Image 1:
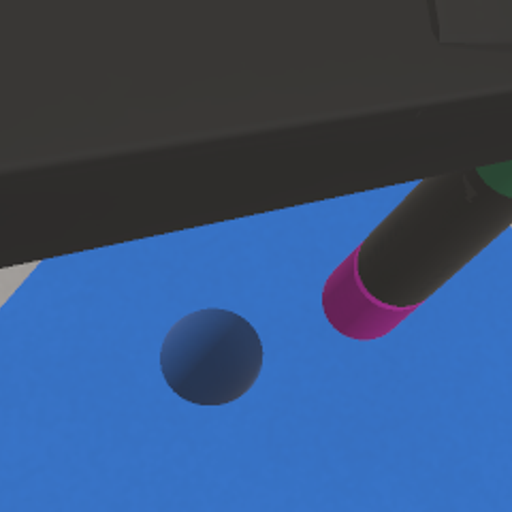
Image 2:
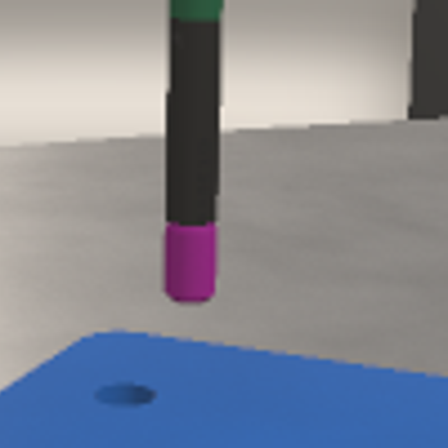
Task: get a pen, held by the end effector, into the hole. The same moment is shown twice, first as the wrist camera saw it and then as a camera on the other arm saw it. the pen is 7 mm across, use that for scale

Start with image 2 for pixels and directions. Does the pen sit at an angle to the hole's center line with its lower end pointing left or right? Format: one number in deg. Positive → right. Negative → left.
0

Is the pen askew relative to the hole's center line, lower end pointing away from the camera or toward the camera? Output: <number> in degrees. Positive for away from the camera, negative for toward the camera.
0

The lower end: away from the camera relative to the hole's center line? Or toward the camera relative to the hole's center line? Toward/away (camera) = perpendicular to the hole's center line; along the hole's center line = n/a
away

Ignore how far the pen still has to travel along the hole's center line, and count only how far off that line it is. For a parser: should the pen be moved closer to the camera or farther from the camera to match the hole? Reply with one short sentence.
It should be moved closer to the camera.

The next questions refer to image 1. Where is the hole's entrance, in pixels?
(212, 356)

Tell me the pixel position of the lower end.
(360, 302)

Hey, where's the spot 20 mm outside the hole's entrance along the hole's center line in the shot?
(272, 291)

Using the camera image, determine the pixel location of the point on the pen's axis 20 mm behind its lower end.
(436, 230)

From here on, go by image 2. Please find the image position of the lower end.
(189, 298)

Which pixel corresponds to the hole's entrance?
(125, 395)

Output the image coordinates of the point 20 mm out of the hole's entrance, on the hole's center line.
(125, 254)

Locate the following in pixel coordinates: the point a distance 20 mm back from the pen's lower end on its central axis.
(192, 154)

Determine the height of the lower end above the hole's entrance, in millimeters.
13

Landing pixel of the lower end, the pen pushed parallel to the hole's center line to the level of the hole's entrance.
(187, 387)

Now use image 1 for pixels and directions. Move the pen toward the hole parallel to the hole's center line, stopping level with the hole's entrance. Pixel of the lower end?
(317, 343)
